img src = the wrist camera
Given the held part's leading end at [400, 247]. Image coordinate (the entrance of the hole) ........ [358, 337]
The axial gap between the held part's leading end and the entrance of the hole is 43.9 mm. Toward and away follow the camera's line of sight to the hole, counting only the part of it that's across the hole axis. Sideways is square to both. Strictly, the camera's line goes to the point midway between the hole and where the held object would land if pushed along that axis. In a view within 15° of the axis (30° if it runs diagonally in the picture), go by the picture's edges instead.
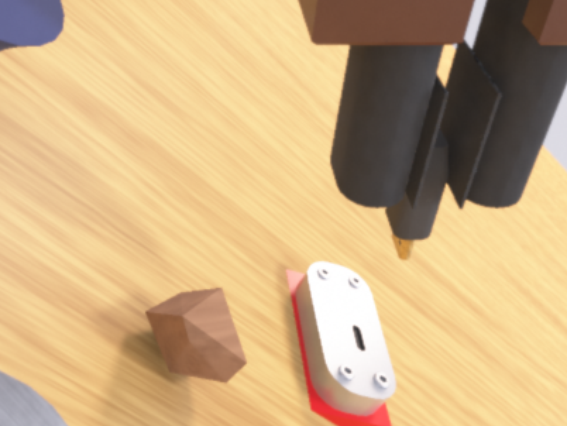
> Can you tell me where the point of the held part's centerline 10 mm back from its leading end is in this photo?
[409, 213]
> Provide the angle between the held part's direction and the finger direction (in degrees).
0.0
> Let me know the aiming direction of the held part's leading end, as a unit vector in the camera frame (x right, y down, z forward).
[0.00, 0.79, 0.61]
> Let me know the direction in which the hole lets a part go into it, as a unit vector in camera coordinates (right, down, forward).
[-0.36, 0.73, 0.58]
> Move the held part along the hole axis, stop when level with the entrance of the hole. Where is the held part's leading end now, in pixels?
[306, 360]
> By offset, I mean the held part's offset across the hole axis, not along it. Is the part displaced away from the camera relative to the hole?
No
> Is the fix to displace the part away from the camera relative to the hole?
Yes
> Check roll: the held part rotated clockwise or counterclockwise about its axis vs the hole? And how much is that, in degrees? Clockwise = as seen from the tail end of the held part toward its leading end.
0.3° clockwise
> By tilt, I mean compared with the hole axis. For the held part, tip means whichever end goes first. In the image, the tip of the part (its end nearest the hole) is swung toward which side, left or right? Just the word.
right
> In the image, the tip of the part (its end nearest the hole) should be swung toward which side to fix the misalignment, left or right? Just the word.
left
